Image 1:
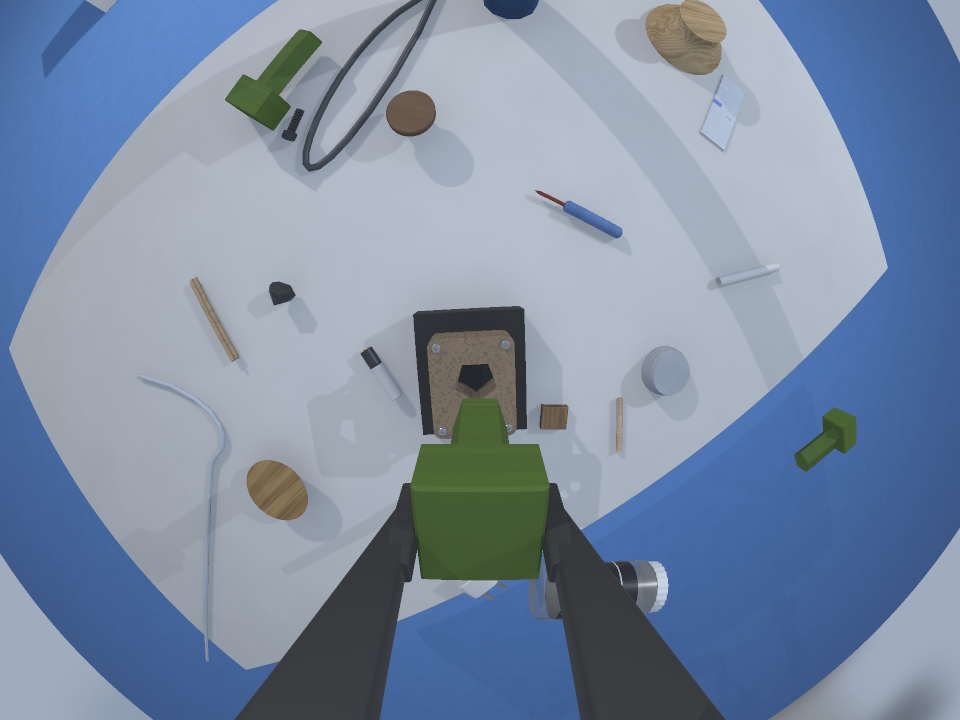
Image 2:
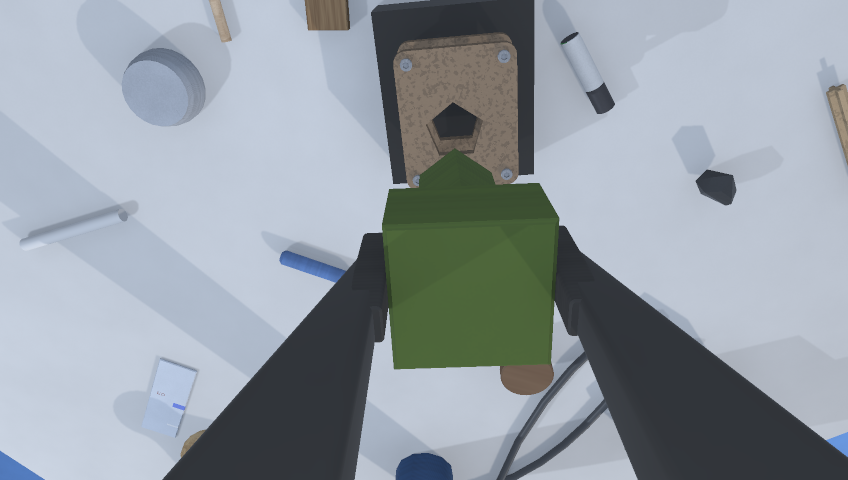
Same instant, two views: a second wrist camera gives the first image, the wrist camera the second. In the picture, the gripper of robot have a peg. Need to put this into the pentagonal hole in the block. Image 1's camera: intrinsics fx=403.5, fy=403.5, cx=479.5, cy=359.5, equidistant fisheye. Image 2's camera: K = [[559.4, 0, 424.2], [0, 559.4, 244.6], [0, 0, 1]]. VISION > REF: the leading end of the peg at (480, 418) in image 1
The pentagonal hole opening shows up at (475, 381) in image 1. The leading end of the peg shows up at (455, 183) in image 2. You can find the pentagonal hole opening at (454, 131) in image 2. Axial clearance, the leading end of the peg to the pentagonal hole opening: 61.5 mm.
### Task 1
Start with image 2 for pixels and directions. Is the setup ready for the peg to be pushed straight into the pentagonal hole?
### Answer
Not yet. Swing the peg's back end 2° left and 5° away from the camera, pivoting on its leading end. Twist it 3° counterclockwise, as seen from its back end. Move the peg 1 mm away from the camera. Then push it straight in.
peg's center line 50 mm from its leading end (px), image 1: (480, 479)
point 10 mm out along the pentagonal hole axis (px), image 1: (476, 386)
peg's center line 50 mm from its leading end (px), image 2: (463, 241)
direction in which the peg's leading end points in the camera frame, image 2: [0.01, -0.41, 0.91]
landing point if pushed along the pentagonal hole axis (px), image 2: (454, 129)
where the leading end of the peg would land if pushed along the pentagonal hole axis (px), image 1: (476, 383)
